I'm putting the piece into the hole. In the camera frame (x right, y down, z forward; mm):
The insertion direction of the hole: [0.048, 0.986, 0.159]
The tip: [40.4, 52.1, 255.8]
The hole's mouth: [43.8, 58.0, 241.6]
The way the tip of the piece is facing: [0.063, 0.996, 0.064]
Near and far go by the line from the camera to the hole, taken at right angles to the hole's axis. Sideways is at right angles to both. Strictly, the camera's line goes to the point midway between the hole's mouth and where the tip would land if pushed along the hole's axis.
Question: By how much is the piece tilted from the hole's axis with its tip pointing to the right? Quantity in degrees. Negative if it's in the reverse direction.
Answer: 1.7
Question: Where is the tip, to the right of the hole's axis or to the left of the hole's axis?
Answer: Left
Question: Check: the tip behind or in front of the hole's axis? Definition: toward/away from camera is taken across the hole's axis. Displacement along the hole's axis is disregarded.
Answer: Behind
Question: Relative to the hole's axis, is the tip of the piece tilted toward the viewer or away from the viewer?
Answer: Toward
